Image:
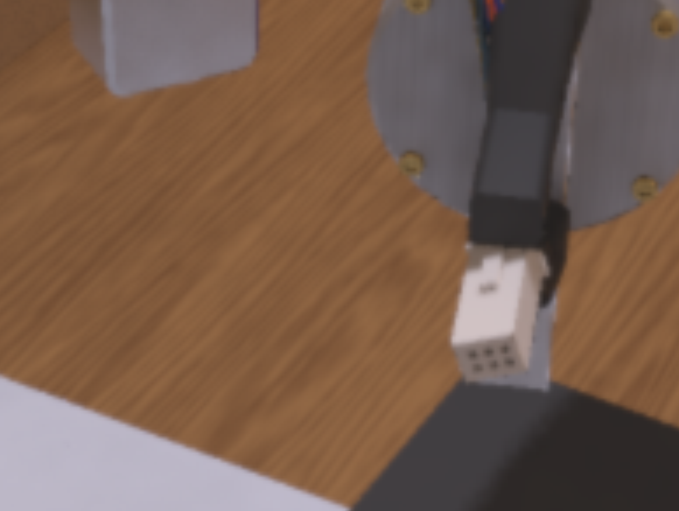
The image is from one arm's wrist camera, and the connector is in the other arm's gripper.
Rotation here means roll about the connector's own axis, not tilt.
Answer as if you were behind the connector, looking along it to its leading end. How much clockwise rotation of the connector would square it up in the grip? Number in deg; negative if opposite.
-20
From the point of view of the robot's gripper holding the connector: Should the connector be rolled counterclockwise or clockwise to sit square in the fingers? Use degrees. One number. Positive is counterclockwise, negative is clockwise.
20
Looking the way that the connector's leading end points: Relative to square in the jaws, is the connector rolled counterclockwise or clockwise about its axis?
clockwise
